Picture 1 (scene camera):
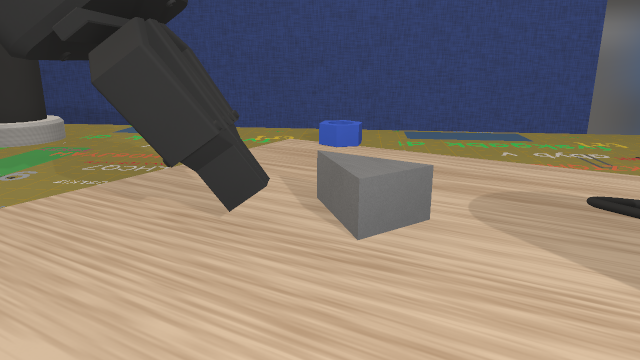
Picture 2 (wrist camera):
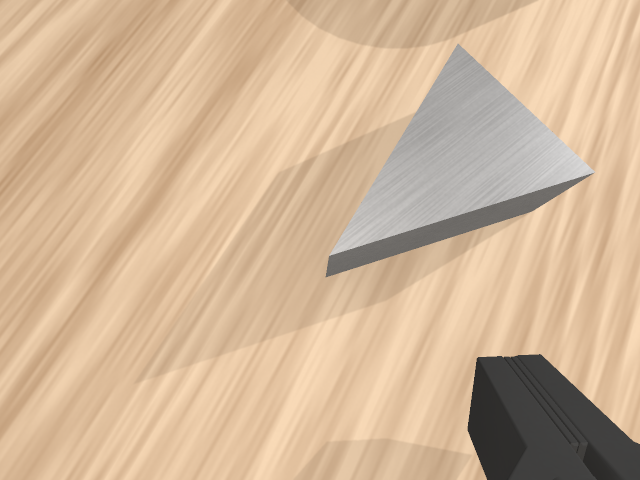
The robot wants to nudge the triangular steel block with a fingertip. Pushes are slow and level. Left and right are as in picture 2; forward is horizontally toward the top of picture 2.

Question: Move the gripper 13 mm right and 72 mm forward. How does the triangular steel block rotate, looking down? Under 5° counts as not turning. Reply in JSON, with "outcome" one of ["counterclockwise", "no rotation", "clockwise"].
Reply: {"outcome": "counterclockwise"}

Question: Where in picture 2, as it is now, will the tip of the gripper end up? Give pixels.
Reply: [515, 132]

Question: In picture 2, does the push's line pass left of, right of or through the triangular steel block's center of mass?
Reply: Right of it
